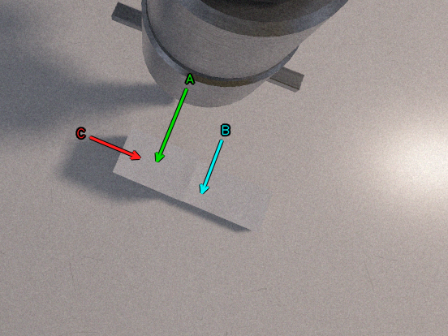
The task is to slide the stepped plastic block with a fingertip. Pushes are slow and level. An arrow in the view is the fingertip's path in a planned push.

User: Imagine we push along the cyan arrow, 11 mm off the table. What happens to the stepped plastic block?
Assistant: It slides, and turns clockwise by about 30° (seen from above).

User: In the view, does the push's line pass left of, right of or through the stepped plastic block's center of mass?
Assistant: Right of it

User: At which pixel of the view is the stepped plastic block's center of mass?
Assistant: (175, 174)

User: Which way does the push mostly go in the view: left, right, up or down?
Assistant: down

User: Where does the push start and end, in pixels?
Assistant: From (221, 140) to (202, 192)
